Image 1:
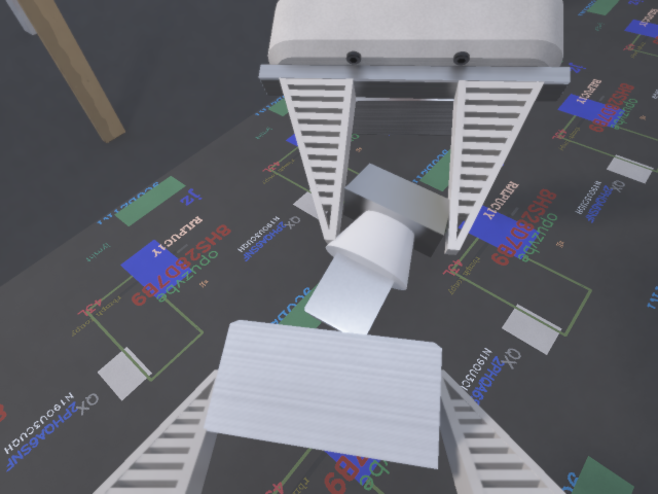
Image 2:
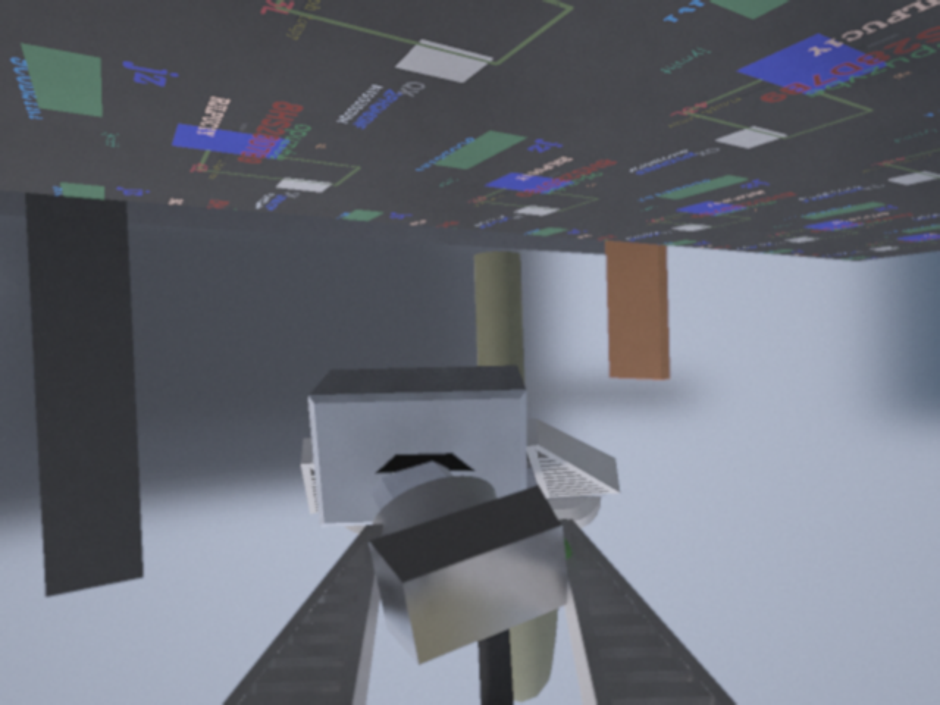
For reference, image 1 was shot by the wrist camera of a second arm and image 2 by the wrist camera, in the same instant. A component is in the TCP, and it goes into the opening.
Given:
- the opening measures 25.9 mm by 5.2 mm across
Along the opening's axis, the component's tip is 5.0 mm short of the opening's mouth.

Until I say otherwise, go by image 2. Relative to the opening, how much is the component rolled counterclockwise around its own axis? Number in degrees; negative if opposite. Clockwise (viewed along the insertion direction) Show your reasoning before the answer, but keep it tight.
Across its tip, its midline runs from (372, 485) to (442, 463)
Matched to the opening, that would run from (371, 480) to (443, 468)
So it's rolled about 7° counterclockwise
So: 7
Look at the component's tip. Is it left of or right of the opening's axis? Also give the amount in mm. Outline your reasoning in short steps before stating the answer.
Tip at (408, 474), opening at (424, 462)
Gap along the axis ≈ 5.0 mm
Pushed straight in, it lands at (410, 466)
Its miss has a component of 13.7 px left
Scale that way ≈ 3.97 px/mm
Offset = 13.7 / 3.97 = 3.5 mm
So: left, 3.5 mm
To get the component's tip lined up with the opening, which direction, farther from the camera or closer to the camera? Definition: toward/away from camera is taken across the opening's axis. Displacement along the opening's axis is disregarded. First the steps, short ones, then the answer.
Image 2: tip at (408, 474), opening at (424, 462)
Image 1: tip at (332, 327), opening at (342, 346)
Let g be the gap along the axis, d the offset away from image 2's camera, and s the offset to the right in image 2
s ≈ -3.5 mm
In image 2 it looks 3.3 mm out along the axis: 0.39 g + 0.92 d + 0.03 s = 3.3
In image 1 it looks 5.0 mm out along the axis: 0.98 g + 0.21 d + 0.07 s = 5.0
Solving: g = 5.0 mm, d = 1.6 mm
So: closer
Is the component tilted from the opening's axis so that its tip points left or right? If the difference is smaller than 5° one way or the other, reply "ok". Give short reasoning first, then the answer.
Tip at (408, 474)
50 mm back along its center line: (489, 590)
If it were straight, that would be at (381, 601)
The difference has a component of 105.8 px right
At about 6.01 px/mm, that's 105.8 / 6.01 = 17.6 mm
Its tail end leans asin(17.6 / 50) = 21° that way, so its tip points left
So: left
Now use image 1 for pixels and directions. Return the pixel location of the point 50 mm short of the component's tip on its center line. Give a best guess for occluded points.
(404, 196)
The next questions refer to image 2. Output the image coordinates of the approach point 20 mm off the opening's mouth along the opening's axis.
(419, 498)
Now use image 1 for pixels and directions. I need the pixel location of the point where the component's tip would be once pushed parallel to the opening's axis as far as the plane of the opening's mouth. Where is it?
(330, 343)
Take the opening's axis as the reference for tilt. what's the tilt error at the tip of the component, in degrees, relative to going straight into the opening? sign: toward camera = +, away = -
-4°
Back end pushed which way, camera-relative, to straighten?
Away from the camera.
